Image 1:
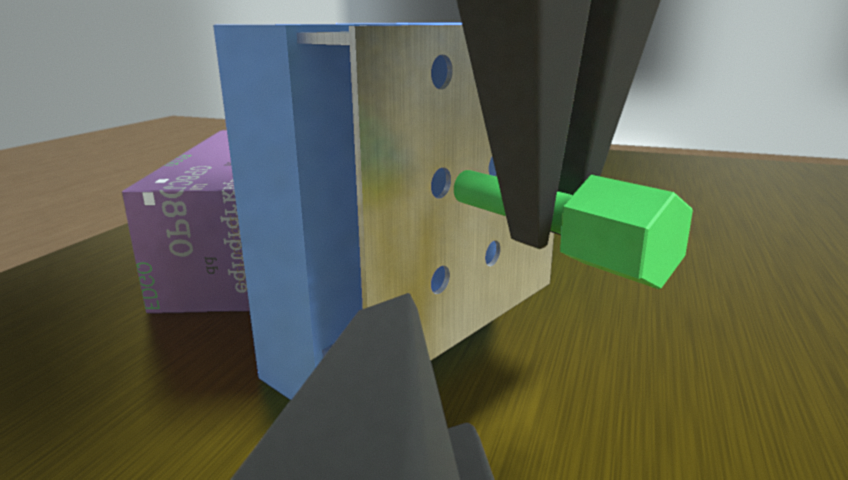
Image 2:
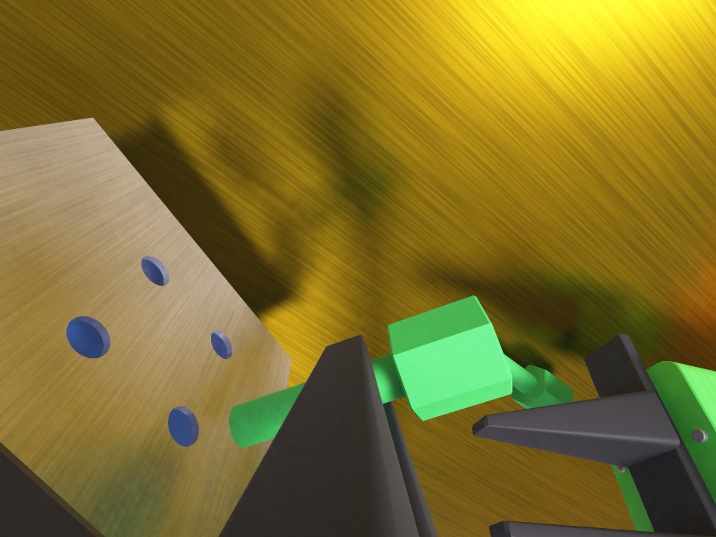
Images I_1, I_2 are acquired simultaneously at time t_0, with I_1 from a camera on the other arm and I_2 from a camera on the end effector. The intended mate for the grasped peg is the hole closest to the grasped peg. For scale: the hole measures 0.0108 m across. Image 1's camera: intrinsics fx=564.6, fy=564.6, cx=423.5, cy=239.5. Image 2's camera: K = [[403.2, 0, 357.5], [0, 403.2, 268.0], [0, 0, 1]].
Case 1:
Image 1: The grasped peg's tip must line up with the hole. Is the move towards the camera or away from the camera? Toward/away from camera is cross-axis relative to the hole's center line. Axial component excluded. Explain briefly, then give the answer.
Image 1: tip at (465, 186), hole at (441, 183)
Image 2: tip at (240, 426), hole at (184, 425)
Let g be the gap along the axis, d the offset away from image 1's camera, and s the offset downward in image 1
s ≈ -0.7 mm
In image 1 it looks 7.7 mm out along the axis: 0.79 g + 0.62 d = 7.7
In image 2 it looks 6.5 mm across the axis (down is positive): -0.98 d - 0.21 s = 6.5
Solving: g = 14.8 mm, d = -6.5 mm
Final answer: Away
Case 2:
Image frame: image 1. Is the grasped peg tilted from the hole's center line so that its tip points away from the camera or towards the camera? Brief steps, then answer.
Tip at (465, 186)
50 mm back along its center line: (605, 225)
If it were straight, that would be at (619, 220)
The difference has a component of 10.4 px towards the camera
At about 1.47 px/mm, that's 10.4 / 1.47 = 7.1 mm
Its rear end leans asin(7.1 / 50) = 8° that way, so its tip points away from the camera
Final answer: Away
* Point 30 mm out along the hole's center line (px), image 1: (516, 200)
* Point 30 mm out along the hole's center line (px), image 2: (277, 378)
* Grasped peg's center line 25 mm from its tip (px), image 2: (330, 396)
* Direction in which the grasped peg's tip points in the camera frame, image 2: [-0.93, 0.35, 0.14]
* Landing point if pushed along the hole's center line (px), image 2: (195, 448)
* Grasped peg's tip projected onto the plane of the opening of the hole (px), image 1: (429, 178)
